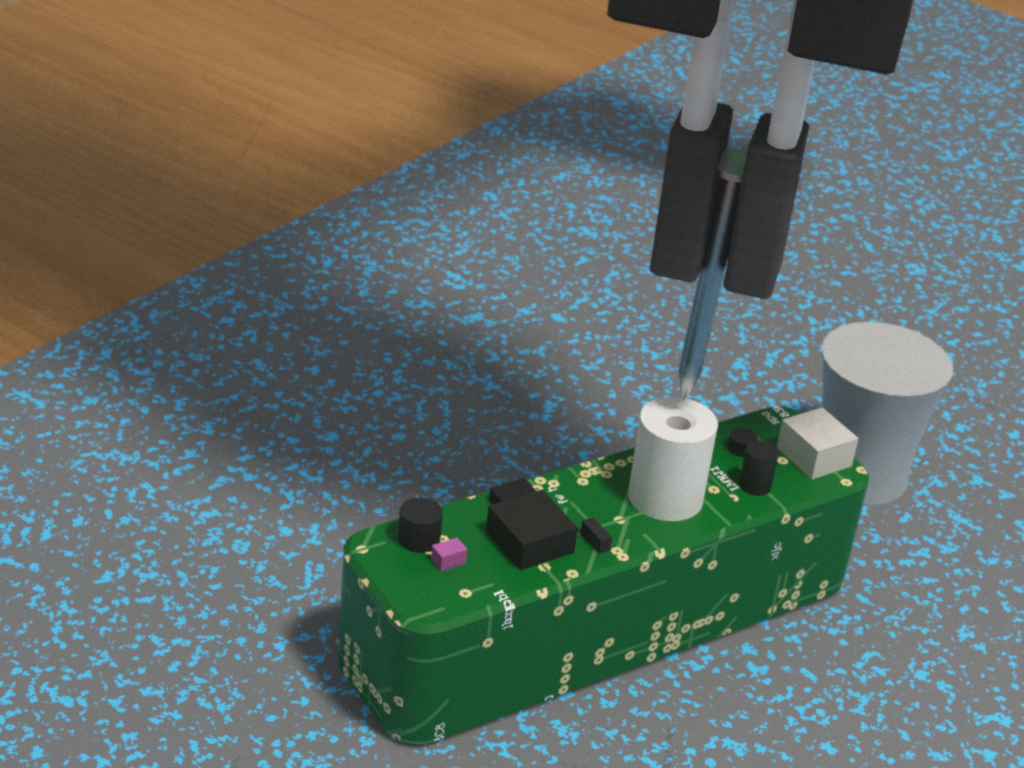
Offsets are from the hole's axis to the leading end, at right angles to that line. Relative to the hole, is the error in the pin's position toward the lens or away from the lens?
Away from the lens
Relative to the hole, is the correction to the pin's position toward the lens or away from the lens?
Toward the lens
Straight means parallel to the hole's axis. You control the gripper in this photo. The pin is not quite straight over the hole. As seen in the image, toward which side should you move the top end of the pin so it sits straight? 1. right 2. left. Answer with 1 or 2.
2
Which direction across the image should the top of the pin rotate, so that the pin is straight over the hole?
Left
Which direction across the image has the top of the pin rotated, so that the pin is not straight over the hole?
Right
